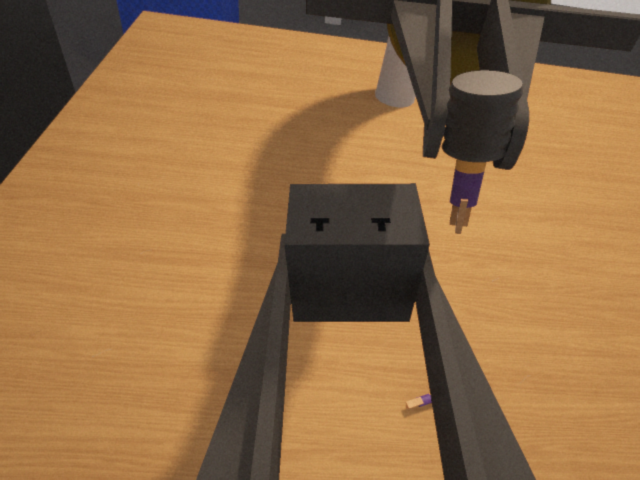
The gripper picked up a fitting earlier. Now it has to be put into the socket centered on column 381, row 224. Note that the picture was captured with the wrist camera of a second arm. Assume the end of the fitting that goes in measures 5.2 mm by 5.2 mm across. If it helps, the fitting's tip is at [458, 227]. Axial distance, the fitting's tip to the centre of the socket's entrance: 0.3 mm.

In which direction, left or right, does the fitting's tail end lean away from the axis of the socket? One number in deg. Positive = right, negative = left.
-4.8
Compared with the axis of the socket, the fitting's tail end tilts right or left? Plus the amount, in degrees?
Left, 4.8°
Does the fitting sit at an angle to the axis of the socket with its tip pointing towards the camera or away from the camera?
Away
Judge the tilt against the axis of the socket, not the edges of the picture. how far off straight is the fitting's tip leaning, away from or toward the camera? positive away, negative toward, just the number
+1.8°
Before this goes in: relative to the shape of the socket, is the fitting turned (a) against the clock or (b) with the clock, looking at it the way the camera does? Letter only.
b
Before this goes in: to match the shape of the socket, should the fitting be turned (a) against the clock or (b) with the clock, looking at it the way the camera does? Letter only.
a
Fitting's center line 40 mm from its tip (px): [482, 105]
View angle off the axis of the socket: 45.6°
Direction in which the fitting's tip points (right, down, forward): [0.11, 0.68, 0.73]
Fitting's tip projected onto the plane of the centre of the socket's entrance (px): [457, 228]
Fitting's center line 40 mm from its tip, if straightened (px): [498, 103]
